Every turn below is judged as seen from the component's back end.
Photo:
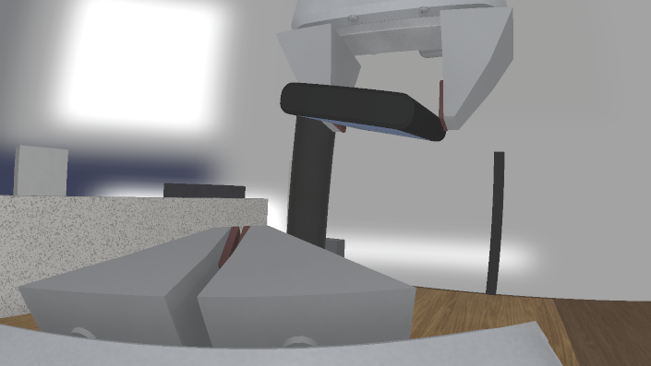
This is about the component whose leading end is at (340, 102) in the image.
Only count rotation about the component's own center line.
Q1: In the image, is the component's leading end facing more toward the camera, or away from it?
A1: toward

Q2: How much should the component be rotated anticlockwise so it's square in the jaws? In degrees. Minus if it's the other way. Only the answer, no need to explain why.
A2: -10

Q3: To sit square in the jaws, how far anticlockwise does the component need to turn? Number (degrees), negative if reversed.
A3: -10
